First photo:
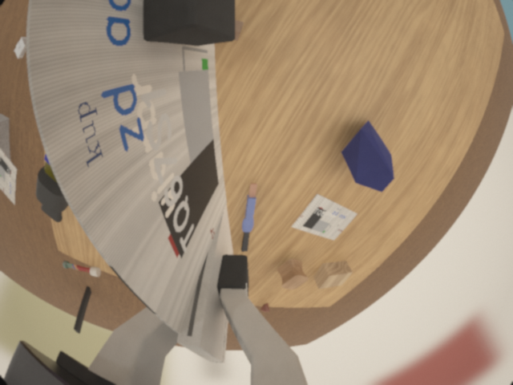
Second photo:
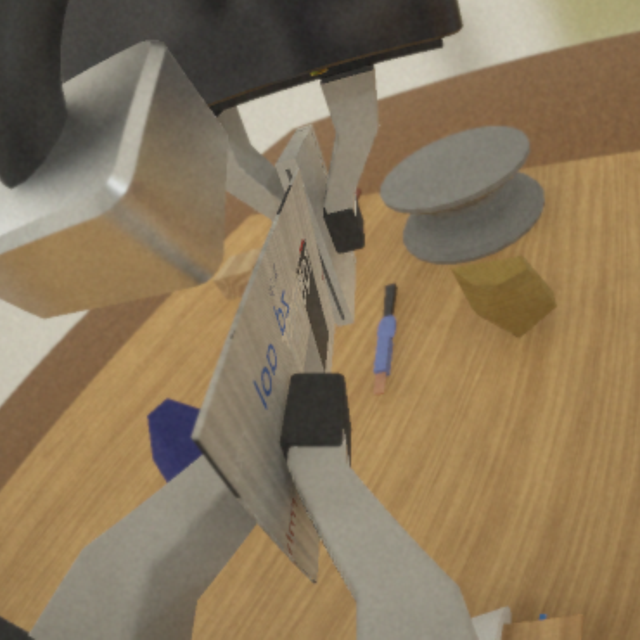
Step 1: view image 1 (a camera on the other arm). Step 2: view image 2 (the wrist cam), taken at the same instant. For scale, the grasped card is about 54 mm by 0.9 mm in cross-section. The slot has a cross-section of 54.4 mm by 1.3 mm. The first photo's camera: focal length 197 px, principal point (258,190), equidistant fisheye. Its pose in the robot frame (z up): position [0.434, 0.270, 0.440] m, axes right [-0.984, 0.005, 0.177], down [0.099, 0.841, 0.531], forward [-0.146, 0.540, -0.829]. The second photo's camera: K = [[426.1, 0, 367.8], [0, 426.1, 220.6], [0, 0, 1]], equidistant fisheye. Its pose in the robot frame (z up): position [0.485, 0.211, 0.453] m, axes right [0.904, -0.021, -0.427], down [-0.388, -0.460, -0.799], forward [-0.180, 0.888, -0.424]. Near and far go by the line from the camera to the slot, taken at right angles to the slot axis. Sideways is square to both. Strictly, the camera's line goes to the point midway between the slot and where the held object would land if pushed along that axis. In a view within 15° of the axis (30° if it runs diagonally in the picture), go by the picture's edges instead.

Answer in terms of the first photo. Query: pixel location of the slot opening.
(205,254)
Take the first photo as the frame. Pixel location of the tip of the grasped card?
(205,254)
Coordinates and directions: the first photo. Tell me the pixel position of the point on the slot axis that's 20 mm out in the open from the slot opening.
(192,206)
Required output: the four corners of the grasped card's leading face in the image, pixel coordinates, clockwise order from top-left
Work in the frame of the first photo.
(223,205), (226,205), (180,328), (177,327)
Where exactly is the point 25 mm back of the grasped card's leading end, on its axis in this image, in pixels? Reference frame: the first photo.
(187,189)
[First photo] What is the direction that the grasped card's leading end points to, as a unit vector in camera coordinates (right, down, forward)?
[0.00, 0.83, 0.56]
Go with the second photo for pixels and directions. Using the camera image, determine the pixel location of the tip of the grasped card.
(317,251)
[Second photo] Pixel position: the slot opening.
(317,251)
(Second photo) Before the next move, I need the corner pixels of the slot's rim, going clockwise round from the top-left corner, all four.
(286,173), (290,172), (344,316), (341,317)
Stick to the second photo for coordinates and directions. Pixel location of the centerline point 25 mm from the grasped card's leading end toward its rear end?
(308,301)
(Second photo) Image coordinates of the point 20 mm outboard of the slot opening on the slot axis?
(310,290)
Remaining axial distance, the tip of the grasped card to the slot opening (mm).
0 mm
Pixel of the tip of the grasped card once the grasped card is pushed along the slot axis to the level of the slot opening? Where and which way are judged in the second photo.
(317,251)
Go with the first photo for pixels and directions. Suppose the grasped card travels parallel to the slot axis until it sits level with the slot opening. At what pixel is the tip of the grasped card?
(205,254)
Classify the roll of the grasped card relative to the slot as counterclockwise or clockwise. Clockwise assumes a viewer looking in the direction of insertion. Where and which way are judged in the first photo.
clockwise
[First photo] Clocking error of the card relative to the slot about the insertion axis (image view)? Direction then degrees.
CW 7 deg
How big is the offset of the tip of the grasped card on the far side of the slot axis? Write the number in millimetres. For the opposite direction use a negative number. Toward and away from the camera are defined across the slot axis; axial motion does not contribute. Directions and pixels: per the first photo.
0
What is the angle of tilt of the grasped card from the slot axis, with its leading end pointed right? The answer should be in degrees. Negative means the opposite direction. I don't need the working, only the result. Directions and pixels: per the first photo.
0
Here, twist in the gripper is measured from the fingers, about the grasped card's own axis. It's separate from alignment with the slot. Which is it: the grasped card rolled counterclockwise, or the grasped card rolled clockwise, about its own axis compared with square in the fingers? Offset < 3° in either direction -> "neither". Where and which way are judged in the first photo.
counterclockwise
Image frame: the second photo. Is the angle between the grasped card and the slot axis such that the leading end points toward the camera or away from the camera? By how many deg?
0°
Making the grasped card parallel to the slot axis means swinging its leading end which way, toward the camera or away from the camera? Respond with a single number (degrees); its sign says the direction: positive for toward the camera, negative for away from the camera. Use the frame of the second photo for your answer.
0
